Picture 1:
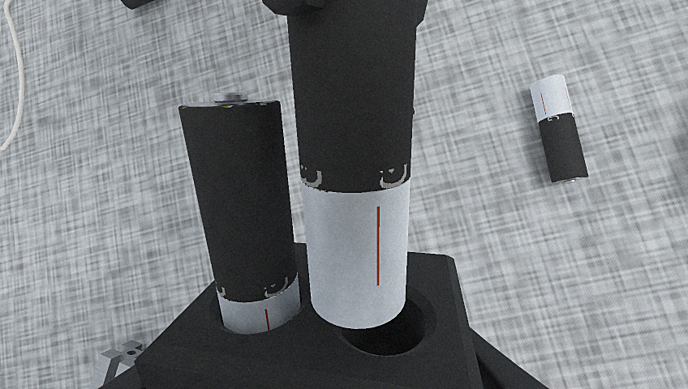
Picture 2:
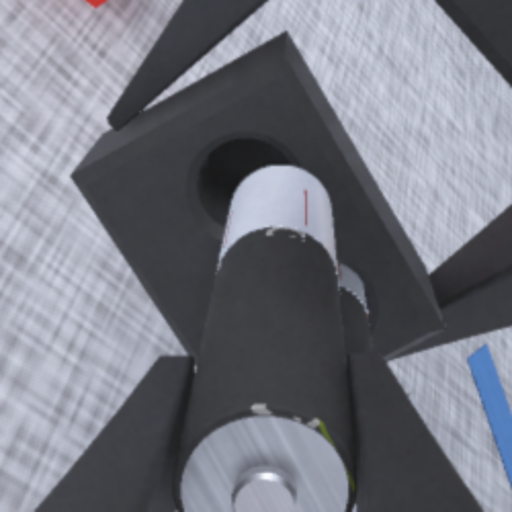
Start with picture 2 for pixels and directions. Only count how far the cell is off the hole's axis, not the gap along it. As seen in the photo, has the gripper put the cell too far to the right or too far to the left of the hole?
It has put it too far to the right.
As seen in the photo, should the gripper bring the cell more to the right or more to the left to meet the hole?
It should bring it more to the left.
